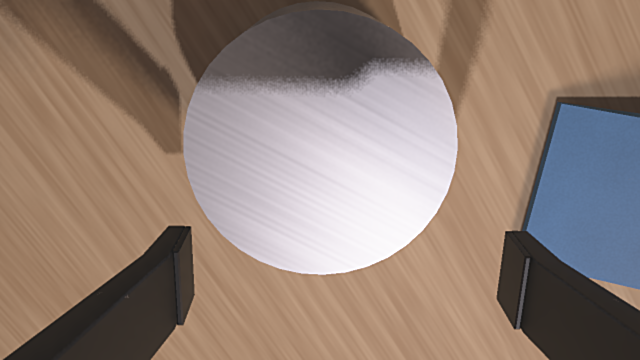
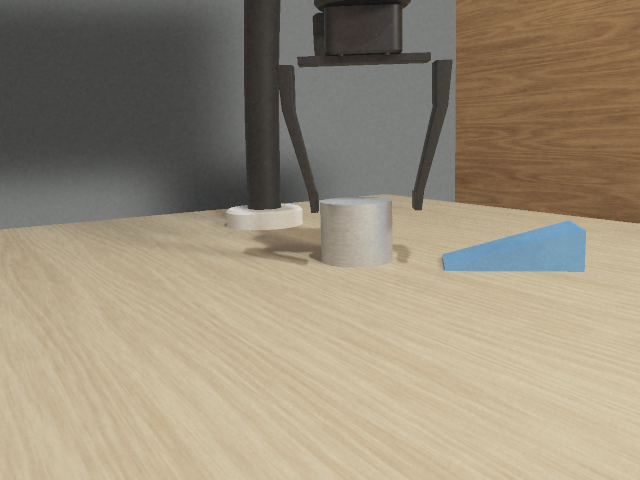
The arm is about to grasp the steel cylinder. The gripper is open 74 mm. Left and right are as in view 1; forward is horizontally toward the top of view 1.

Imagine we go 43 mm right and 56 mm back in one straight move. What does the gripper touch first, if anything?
Nothing
